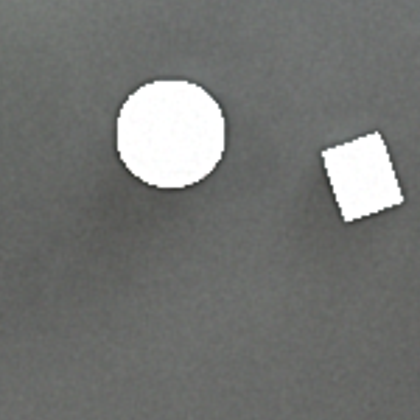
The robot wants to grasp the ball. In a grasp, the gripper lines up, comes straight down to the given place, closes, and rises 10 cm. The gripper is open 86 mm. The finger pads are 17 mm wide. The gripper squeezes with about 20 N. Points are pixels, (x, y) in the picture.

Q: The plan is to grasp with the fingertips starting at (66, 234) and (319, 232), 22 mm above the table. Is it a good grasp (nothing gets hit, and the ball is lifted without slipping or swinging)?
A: No.
